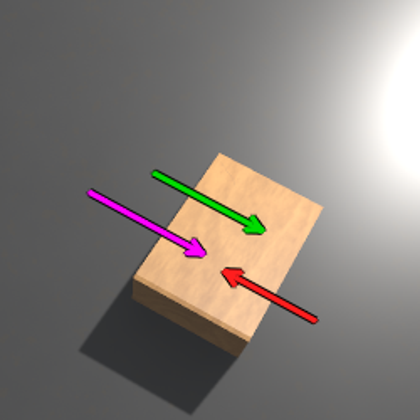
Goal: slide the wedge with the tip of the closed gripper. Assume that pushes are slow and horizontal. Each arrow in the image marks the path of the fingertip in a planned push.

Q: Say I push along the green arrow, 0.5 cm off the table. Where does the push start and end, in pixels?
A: From (154, 173) to (261, 230)

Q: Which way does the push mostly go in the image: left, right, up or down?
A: right

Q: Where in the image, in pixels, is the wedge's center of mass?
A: (219, 265)

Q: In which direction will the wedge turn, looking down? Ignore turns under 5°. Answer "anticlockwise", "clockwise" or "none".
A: clockwise
